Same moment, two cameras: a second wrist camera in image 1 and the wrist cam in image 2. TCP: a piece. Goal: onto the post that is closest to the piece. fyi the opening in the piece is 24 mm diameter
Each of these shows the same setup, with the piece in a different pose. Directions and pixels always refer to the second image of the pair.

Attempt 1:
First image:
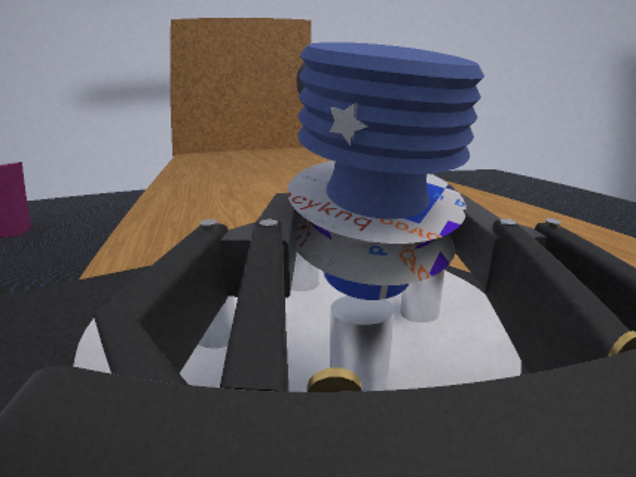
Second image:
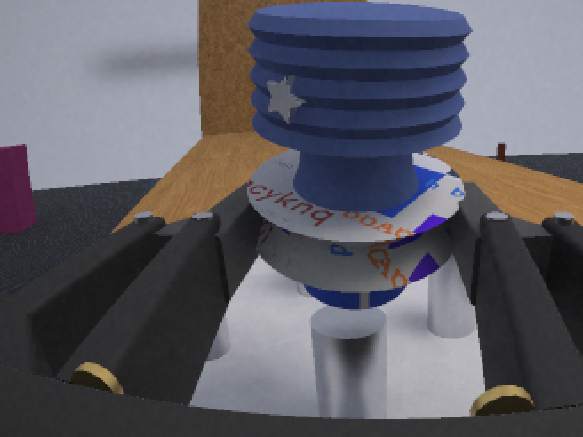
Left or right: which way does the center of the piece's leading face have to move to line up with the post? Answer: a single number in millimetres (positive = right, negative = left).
-3
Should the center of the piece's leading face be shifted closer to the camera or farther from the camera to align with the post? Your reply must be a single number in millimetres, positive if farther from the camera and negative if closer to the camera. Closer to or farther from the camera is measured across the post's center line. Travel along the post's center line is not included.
-6

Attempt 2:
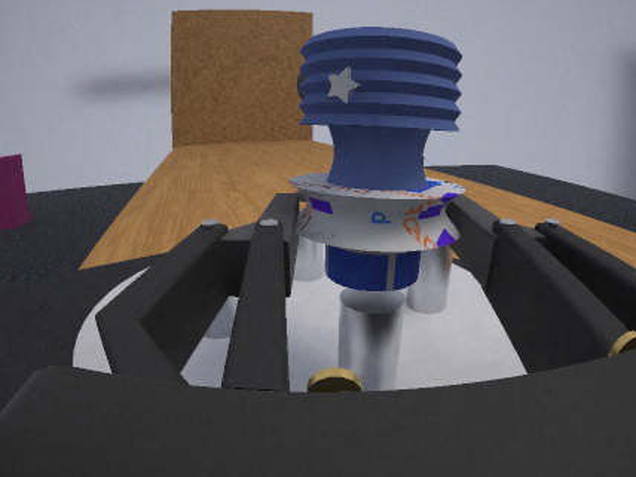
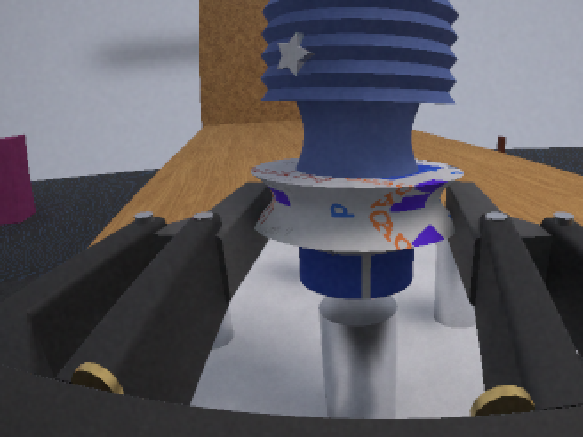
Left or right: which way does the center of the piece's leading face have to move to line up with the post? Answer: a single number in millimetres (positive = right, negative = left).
0
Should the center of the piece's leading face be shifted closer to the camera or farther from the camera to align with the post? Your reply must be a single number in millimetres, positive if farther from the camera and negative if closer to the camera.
-2
